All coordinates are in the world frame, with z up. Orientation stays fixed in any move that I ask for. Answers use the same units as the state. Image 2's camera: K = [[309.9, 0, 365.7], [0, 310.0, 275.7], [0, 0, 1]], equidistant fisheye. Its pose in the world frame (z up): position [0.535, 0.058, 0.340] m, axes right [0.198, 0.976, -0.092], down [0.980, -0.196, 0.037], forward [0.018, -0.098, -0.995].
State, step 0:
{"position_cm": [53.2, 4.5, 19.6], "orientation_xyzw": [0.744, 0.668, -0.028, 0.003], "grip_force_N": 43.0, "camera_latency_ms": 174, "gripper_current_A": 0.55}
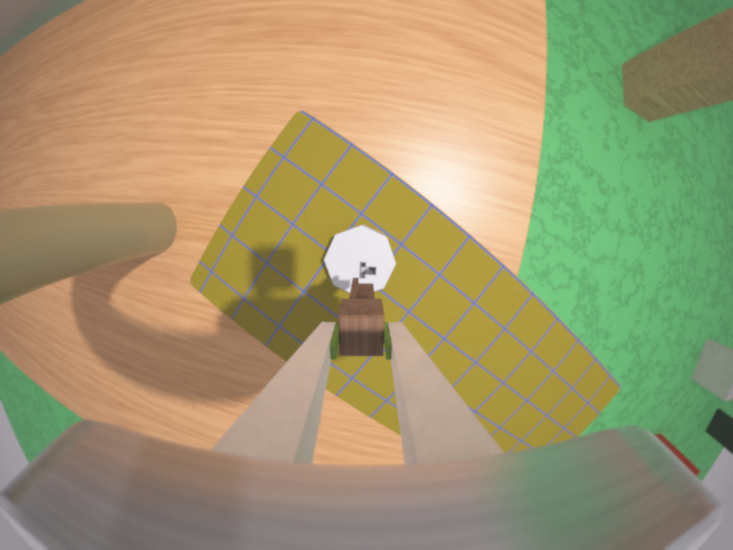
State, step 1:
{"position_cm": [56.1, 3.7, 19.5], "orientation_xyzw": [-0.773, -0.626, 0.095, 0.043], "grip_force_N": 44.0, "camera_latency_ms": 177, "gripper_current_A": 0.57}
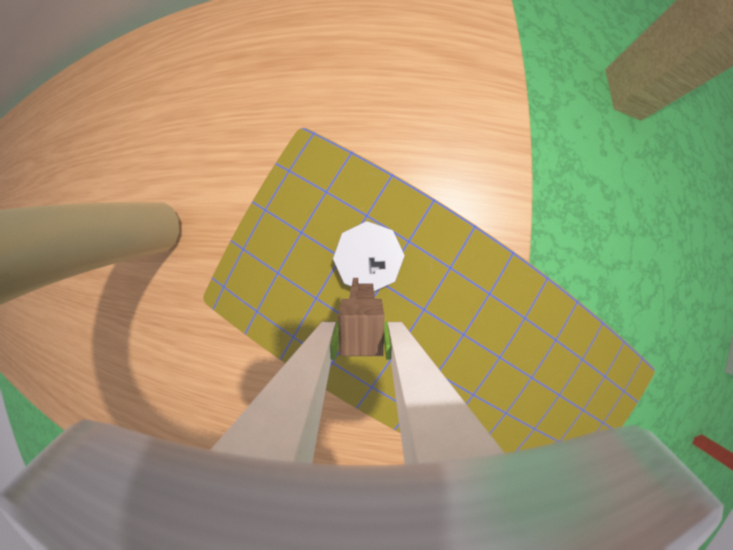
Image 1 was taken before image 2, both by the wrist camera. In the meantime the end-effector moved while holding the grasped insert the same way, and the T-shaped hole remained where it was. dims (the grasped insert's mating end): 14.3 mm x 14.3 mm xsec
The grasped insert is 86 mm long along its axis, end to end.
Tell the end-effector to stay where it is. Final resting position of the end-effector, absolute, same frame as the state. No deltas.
[56.1, 3.7, 19.5]
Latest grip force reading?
44.0 N
